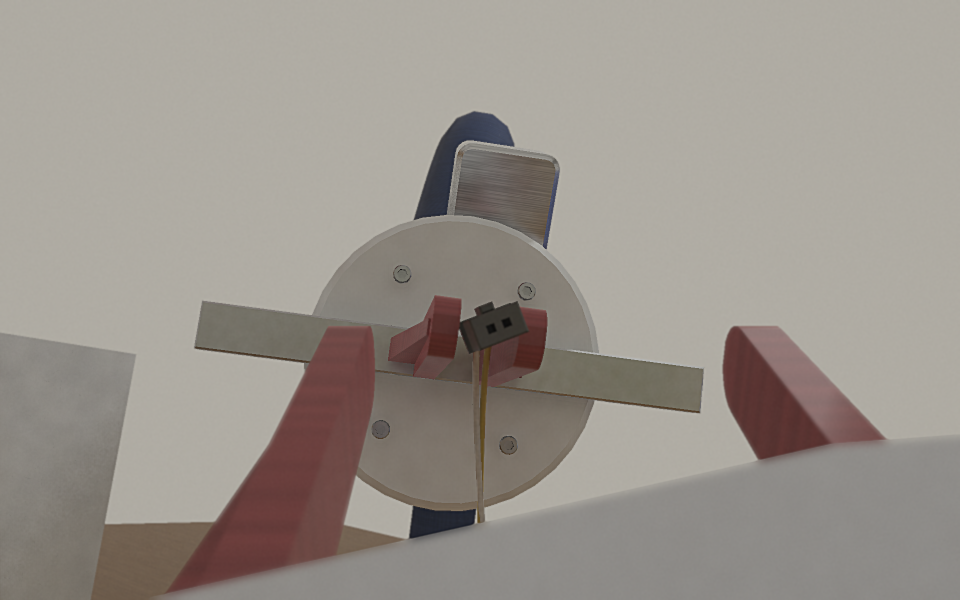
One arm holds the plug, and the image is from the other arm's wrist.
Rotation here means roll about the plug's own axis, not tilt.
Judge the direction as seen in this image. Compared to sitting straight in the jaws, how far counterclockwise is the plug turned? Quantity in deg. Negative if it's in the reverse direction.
+28

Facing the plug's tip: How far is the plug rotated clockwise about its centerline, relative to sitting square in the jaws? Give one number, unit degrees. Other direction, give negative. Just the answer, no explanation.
-28

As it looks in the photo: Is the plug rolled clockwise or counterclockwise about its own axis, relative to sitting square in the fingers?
Counterclockwise

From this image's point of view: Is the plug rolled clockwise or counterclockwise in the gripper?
Counterclockwise
